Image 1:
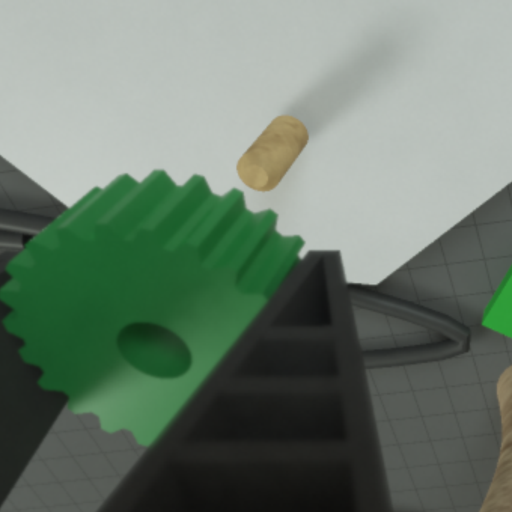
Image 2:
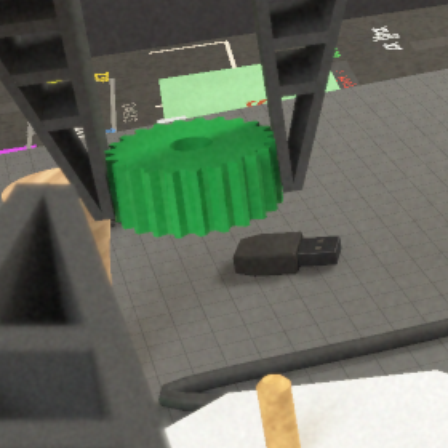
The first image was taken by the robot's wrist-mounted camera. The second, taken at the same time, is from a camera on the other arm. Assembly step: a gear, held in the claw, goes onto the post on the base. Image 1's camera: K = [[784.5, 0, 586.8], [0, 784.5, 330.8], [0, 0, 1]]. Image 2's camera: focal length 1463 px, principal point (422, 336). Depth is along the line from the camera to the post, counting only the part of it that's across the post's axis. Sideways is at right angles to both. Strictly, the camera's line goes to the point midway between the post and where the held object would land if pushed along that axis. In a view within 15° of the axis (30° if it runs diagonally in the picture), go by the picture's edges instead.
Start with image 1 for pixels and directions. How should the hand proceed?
Tilt the gear's rear end 2.0° toward the viewer, pivoting on its leading end. Move the gear 3 mm to the left and 9 mm away from the viewer. Then slide it straight on.
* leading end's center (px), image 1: (201, 289)
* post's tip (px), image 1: (255, 176)
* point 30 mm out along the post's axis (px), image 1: (186, 263)
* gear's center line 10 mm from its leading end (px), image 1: (166, 336)
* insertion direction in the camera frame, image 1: [-0.01, -0.58, 0.81]
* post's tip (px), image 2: (272, 378)
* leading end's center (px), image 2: (199, 205)
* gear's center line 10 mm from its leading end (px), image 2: (192, 157)
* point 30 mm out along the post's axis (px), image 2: (251, 252)
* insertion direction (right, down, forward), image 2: [0.10, 0.88, 0.46]
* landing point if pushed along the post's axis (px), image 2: (233, 394)
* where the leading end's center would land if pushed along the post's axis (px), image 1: (299, 153)
